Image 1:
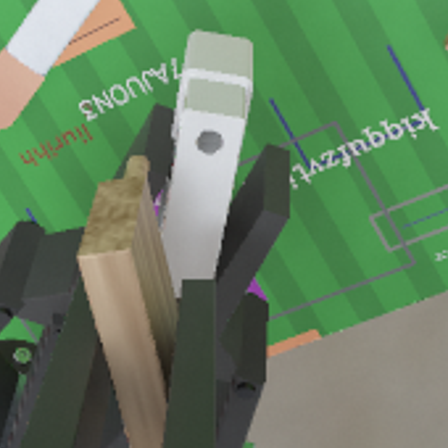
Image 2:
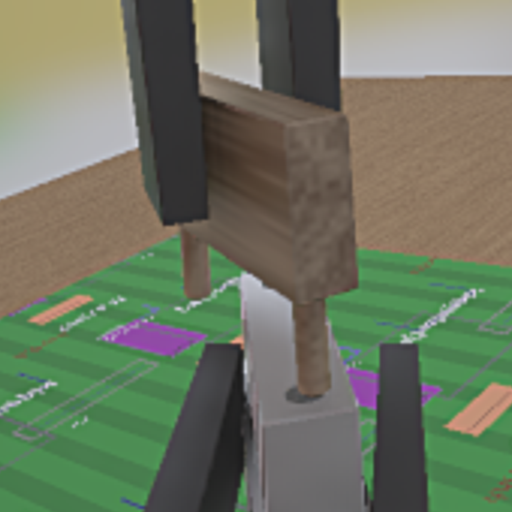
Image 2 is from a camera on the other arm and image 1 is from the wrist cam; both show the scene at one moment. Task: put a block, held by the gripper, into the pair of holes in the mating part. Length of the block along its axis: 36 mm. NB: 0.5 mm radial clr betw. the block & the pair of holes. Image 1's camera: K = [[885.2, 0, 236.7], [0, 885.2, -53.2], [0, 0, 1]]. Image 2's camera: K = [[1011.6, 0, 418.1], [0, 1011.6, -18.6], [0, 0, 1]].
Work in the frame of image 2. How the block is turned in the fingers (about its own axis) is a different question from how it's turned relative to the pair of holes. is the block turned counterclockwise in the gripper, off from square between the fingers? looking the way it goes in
yes
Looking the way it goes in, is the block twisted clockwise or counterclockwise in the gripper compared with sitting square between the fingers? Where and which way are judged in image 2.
It's twisted counterclockwise in the gripper.
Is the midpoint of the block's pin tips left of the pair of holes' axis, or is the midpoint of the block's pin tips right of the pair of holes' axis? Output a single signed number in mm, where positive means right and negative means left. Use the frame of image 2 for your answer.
-5.8
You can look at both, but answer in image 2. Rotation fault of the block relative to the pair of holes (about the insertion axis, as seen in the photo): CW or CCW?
CCW
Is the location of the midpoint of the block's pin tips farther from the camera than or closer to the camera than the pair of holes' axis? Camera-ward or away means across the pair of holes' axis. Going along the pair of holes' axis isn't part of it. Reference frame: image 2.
closer
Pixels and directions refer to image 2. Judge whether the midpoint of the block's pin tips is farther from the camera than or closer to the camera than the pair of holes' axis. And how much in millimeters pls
closer, 5.1 mm
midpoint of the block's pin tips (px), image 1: (159, 248)
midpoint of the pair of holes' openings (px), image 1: (193, 228)
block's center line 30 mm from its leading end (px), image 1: (141, 357)
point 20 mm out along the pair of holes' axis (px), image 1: (186, 294)
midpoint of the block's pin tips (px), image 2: (249, 338)
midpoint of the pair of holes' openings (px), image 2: (289, 330)
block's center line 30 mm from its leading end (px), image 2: (235, 132)
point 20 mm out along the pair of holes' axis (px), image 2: (280, 199)
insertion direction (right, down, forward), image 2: [0.06, 1.00, 0.08]
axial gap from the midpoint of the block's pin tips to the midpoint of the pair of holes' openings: 1.6 mm
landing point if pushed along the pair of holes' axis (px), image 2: (250, 349)
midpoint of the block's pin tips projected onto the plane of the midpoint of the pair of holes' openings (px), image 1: (160, 243)
